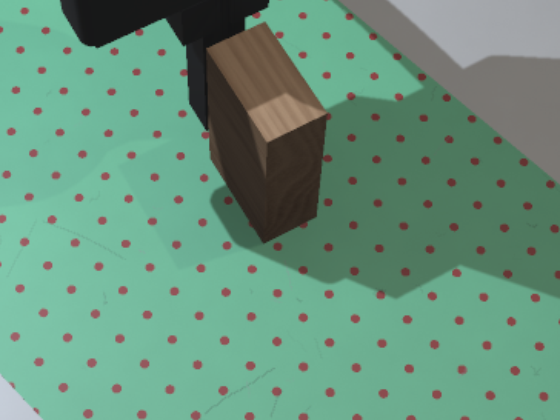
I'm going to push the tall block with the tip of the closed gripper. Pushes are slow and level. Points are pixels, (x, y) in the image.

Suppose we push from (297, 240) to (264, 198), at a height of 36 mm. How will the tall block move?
It slides, and turns clockwise by about 10° (seen from above).

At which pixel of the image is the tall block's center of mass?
(264, 137)

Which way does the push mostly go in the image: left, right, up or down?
up
